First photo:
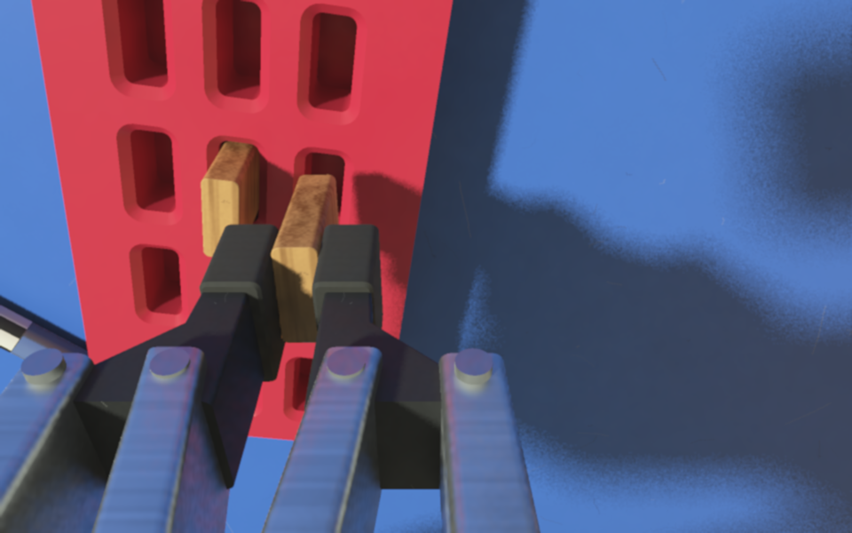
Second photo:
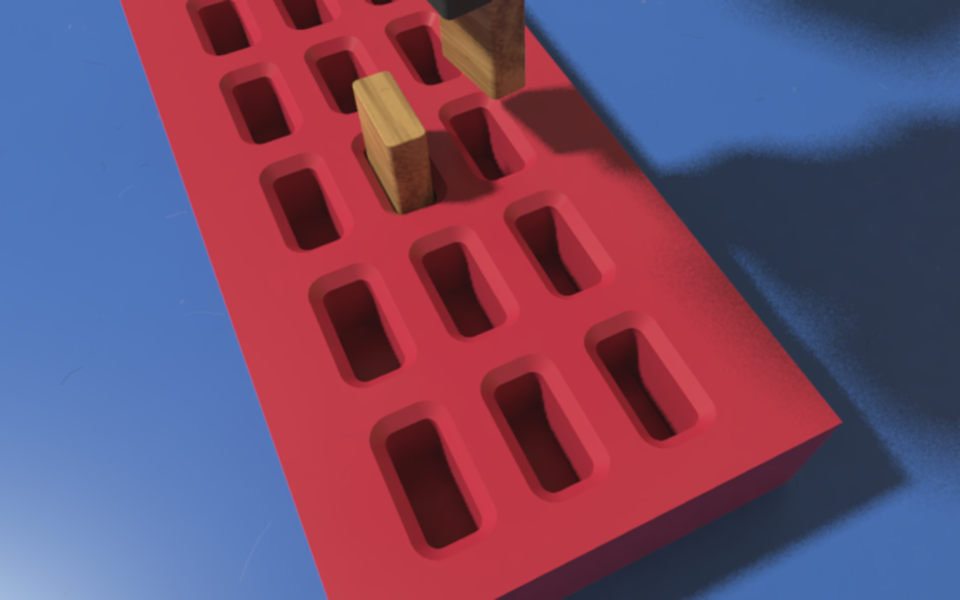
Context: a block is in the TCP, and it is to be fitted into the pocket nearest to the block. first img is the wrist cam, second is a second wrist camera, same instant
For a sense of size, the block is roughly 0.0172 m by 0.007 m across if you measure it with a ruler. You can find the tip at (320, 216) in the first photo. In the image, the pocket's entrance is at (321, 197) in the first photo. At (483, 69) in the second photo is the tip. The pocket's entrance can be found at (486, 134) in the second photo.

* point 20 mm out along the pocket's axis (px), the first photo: (309, 246)
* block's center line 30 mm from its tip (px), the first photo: (299, 296)
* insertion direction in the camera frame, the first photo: [-0.01, -0.54, 0.84]
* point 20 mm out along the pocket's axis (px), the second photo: (483, 46)
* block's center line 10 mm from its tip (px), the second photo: (480, 17)
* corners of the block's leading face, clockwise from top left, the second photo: (440, 52), (472, 38), (528, 86), (494, 102)
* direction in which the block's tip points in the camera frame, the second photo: [0.06, 0.60, 0.80]
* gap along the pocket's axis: 12.9 mm
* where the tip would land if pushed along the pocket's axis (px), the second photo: (484, 123)
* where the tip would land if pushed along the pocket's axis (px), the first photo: (327, 186)
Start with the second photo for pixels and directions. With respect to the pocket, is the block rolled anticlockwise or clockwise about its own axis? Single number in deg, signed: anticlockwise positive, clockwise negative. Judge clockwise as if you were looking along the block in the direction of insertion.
8
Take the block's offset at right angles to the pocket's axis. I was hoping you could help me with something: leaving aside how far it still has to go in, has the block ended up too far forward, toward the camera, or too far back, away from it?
back
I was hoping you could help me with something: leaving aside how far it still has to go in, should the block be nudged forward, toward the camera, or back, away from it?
forward
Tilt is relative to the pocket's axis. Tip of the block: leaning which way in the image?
Right
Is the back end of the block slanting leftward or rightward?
It slants leftward.
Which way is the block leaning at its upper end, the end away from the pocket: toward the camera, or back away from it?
Back away from it
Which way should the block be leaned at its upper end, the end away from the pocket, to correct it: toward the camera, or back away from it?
Toward the camera
